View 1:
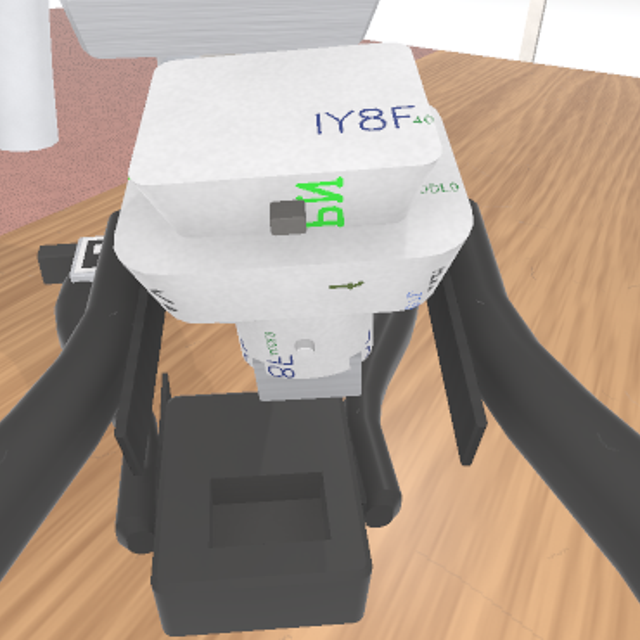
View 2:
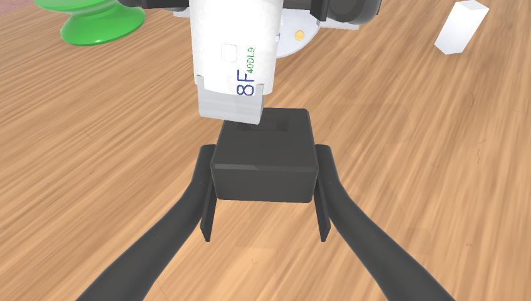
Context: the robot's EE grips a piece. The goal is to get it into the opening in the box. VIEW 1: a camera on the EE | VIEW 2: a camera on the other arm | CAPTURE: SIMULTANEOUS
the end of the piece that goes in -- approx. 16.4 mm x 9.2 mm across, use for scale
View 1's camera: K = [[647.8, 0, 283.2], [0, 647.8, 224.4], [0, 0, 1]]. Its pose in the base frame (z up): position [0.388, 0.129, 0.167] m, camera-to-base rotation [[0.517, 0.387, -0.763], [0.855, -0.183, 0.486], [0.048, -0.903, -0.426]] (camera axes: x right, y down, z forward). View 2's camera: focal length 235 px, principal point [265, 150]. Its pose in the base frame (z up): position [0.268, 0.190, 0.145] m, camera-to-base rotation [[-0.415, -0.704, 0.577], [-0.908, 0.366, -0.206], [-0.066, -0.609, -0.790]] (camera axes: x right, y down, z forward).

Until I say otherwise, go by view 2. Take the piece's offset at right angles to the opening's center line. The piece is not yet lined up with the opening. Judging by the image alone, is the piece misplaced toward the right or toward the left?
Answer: Toward the left

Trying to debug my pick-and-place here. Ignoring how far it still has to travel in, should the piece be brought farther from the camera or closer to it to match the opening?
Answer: Farther

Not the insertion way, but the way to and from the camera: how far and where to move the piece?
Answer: 14.4 mm farther from the camera

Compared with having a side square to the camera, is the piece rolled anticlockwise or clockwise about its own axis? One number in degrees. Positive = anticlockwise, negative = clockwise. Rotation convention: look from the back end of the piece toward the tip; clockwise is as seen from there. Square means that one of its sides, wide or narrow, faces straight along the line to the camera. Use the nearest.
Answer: -12

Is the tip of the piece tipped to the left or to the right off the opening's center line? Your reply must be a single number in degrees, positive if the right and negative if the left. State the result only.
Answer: -6

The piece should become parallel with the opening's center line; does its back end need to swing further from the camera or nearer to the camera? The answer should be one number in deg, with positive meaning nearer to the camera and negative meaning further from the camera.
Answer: 5

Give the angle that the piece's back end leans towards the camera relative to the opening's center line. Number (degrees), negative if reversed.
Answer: -5

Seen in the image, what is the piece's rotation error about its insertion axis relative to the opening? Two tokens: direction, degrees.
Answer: clockwise 4
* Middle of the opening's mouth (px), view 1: [268, 508]
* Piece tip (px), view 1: [309, 375]
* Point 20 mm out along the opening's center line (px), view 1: [266, 432]
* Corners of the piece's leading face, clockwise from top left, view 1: [263, 356], [354, 350], [359, 395], [263, 401]
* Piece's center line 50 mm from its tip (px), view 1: [284, 128]
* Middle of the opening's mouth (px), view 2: [263, 122]
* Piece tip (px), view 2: [232, 113]
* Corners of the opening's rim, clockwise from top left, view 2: [240, 113], [288, 114], [289, 131], [236, 130]
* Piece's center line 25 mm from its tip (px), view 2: [235, 12]
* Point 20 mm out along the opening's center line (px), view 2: [263, 68]
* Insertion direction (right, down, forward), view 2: [0.00, 0.76, 0.65]
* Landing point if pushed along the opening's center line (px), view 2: [236, 148]
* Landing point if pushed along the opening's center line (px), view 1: [307, 423]

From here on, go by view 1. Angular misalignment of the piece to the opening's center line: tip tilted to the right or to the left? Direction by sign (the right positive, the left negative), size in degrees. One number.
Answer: 5

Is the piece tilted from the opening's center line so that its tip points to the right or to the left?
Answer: Right
